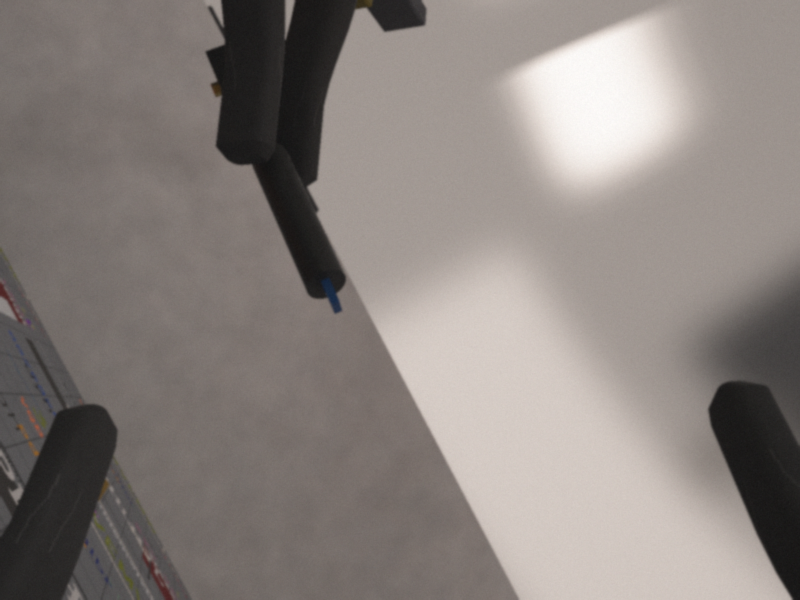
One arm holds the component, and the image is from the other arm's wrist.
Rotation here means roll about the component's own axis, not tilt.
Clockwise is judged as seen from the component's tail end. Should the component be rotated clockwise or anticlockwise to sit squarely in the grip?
Clockwise
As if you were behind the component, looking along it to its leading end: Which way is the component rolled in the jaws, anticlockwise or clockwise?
Anticlockwise
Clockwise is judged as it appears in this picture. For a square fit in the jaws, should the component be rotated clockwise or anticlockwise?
Anticlockwise
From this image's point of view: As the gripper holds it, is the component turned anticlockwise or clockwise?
Clockwise
